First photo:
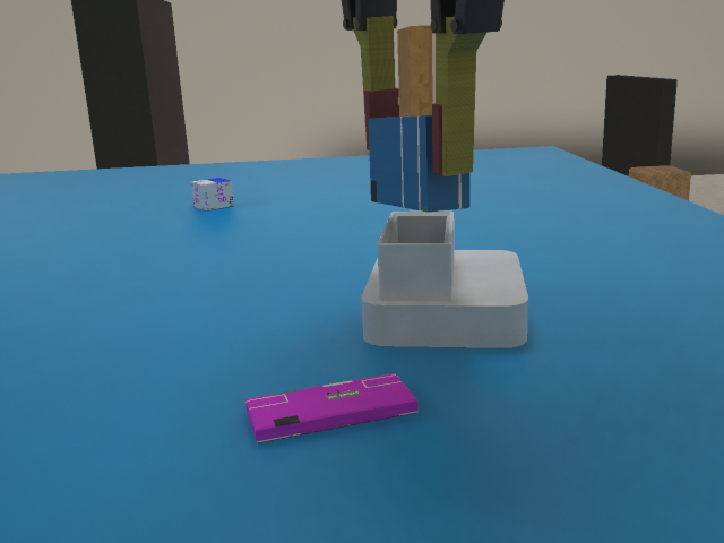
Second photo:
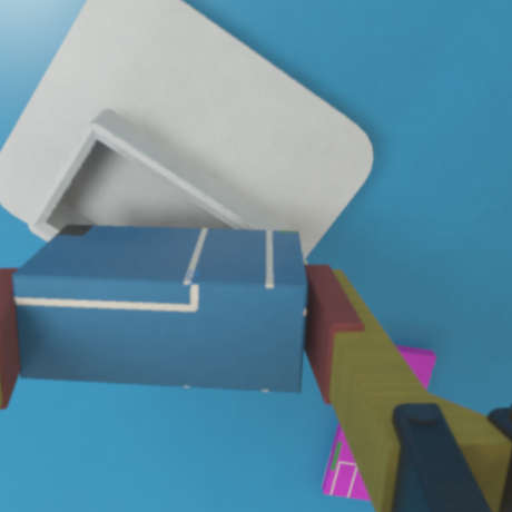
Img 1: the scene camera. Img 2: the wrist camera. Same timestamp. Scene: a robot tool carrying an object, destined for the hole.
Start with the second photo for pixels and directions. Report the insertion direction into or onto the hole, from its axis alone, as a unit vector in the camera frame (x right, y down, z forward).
[0.03, -0.36, 0.93]
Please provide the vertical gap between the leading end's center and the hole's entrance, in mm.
11.7 mm
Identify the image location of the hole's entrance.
[168, 246]
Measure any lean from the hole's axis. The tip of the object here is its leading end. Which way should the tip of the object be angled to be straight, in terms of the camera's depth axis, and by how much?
Toward the camera, 2°
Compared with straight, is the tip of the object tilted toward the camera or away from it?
The tip is tilted 2° away from the camera.
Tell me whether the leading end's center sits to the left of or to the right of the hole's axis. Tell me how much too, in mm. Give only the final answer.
right, 3.9 mm
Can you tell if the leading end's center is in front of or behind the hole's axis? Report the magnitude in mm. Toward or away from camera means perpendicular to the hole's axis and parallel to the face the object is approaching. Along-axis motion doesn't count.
behind, 2.0 mm
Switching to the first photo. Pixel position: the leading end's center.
[417, 204]
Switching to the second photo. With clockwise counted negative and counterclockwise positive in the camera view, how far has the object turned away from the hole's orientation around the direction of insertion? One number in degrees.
+34°
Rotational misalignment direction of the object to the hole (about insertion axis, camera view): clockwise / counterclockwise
counterclockwise
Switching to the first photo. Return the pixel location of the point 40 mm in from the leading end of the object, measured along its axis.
[415, 121]
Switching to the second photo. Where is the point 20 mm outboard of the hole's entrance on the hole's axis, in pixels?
[164, 273]
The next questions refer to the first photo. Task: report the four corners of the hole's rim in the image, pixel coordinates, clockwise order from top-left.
[397, 212], [446, 212], [443, 241], [385, 242]
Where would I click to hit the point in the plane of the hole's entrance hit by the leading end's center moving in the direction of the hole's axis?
[417, 228]
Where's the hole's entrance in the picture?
[418, 226]
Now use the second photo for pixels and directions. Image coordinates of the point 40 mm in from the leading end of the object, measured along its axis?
[158, 330]
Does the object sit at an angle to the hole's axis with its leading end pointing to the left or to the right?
right
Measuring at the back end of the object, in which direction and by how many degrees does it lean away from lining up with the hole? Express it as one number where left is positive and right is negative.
+5°
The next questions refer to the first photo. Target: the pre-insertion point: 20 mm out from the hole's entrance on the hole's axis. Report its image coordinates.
[417, 186]
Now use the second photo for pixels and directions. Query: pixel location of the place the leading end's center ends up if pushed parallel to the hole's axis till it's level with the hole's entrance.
[182, 255]
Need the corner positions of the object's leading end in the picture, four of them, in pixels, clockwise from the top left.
[69, 225], [296, 232], [292, 315], [73, 306]
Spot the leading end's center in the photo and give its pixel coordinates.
[181, 270]
